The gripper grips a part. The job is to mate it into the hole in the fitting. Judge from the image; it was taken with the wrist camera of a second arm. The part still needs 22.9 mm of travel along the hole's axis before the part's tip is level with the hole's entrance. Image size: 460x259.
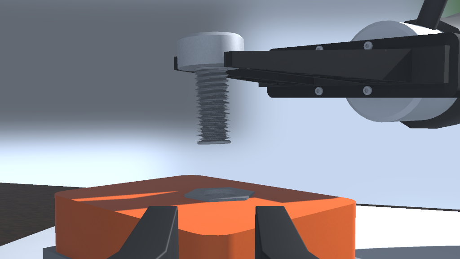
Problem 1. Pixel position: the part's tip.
(214, 143)

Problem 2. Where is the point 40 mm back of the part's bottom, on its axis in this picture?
(210, 55)

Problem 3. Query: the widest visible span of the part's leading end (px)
32 px

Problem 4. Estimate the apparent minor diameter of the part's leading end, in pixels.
1 px

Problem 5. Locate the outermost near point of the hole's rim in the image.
(220, 196)

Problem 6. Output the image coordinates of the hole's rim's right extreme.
(237, 192)

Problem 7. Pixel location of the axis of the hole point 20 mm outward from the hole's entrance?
(220, 149)

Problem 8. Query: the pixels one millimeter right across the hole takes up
2.2

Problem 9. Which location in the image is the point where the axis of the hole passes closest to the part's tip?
(220, 143)

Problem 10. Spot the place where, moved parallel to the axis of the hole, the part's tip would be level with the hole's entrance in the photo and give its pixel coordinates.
(214, 193)

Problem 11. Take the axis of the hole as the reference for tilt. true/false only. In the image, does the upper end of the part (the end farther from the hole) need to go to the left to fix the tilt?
false

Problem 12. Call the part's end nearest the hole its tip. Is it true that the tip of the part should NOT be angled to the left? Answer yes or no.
no

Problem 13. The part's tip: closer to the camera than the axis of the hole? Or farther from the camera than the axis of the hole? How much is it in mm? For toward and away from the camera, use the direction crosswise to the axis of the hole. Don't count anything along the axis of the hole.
Can't tell exactly from this view: somewhere between 10 mm closer and 1 mm farther. I'd look again from closer, or from another side.
